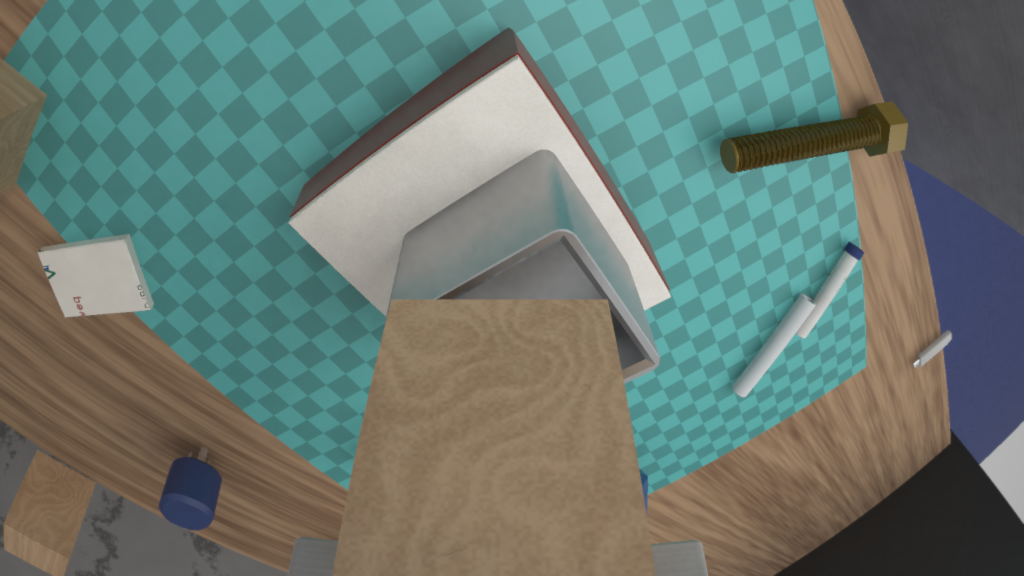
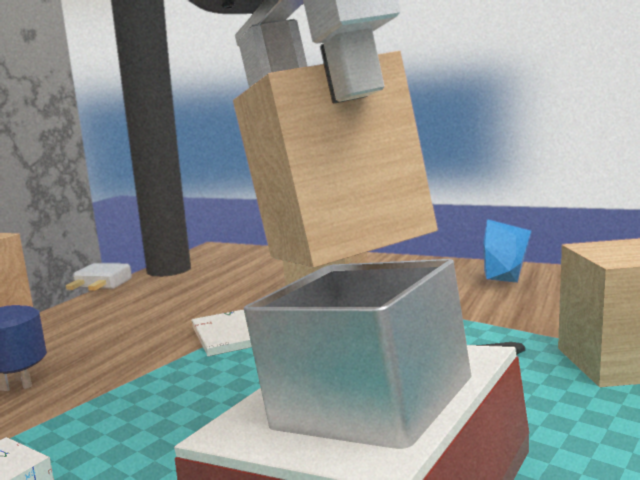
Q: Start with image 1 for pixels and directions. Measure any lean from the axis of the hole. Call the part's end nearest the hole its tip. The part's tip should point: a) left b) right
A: a
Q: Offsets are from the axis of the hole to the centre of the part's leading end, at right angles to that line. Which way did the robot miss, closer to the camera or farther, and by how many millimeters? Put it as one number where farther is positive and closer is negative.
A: -6.0 mm
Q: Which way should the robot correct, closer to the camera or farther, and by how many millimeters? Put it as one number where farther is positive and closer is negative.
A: +6.0 mm
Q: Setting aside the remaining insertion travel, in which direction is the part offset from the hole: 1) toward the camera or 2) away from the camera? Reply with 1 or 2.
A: 1
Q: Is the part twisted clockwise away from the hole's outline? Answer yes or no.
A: Yes
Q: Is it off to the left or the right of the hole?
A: left
